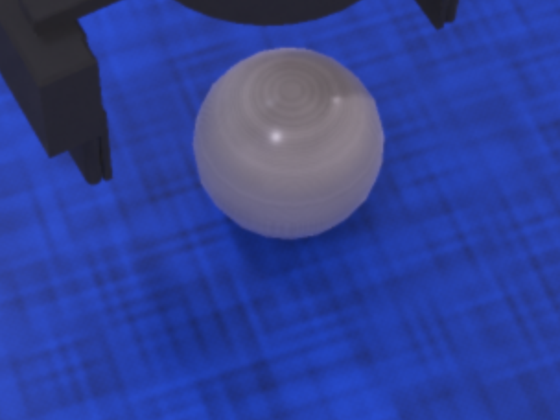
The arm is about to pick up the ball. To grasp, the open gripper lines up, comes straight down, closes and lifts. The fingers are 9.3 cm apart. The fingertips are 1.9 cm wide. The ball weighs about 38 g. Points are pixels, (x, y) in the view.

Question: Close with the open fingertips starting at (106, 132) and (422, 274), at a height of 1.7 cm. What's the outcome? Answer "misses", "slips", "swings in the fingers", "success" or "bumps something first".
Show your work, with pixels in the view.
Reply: Way in: clear.
The fingers overlap it by 3.2 cm from their tips.
Width at the pads: 4.8 cm
Once gripped, the pads press on it about 20° from head-on.
Weight: about 38 g
Center of mass: (288, 143), 1.6 cm horizontally from the middle of where it's gripped
The pads can hold that.
Answer: success
